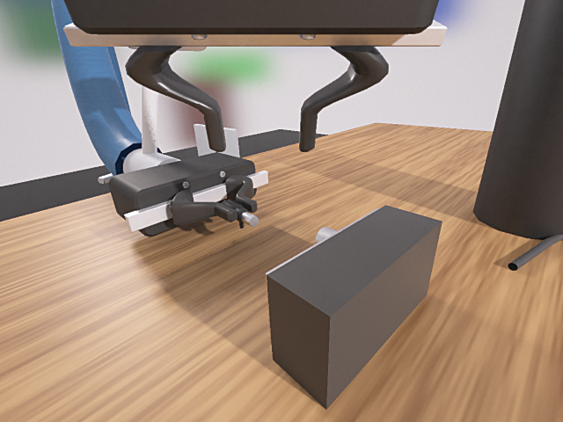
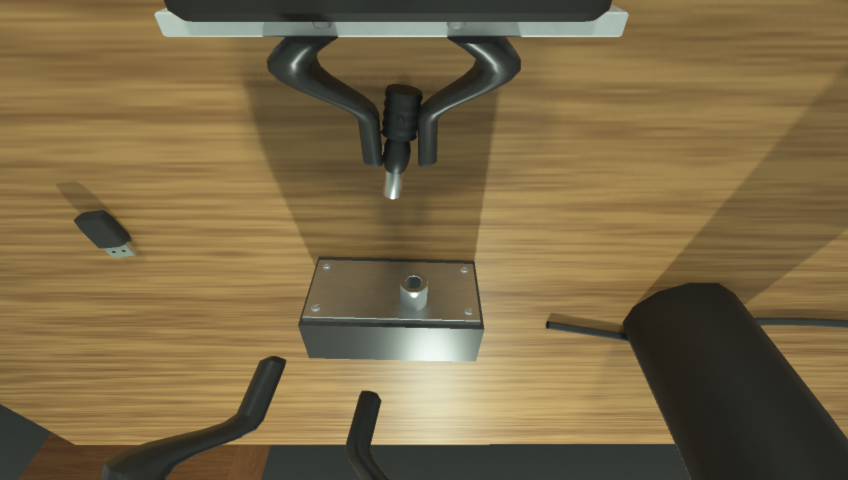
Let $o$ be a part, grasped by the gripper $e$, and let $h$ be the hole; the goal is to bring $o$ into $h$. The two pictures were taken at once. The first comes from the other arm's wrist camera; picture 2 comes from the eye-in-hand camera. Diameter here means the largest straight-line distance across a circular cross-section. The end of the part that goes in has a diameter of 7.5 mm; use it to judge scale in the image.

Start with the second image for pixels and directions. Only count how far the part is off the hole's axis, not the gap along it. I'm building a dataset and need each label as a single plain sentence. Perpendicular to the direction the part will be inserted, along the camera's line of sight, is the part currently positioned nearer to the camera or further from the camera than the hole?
It is positioned further from the camera.
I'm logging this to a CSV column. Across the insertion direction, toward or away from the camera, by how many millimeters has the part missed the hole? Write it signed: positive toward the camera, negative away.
-3
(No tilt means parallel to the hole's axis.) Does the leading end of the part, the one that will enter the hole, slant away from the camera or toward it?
toward
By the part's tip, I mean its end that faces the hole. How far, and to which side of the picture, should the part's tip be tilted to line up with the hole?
7° to the right
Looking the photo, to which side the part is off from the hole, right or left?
Left
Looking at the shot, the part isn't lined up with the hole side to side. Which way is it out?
Left
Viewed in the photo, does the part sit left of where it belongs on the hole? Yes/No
Yes
